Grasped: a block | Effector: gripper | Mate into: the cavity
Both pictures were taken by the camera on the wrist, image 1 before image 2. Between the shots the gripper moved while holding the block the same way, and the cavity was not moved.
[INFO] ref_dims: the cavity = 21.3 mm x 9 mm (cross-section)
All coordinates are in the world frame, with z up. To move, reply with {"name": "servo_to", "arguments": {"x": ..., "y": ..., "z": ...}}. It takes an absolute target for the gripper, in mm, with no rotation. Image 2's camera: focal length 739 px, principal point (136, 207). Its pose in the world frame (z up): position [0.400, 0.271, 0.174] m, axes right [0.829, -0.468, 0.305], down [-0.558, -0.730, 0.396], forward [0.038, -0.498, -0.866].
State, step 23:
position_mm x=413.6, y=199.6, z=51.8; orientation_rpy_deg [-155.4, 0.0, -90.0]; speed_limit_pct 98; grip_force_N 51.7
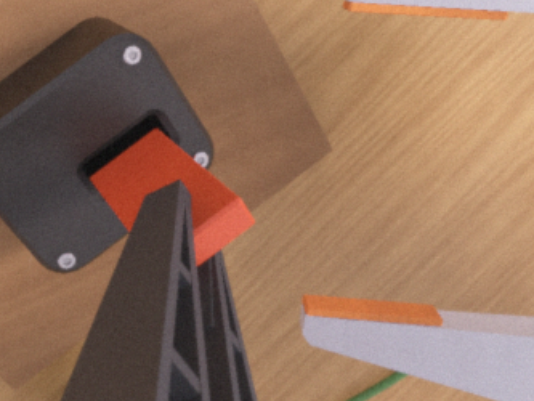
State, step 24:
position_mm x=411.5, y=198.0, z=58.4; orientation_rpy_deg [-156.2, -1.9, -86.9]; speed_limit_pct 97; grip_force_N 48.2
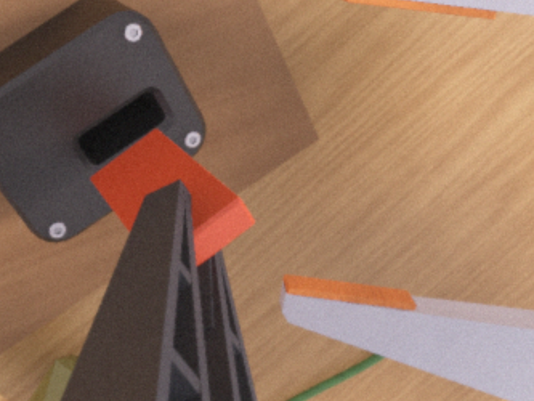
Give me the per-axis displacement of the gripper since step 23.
x=-2.1, y=-1.6, z=6.6

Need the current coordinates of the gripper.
x=411.5, y=198.0, z=58.4
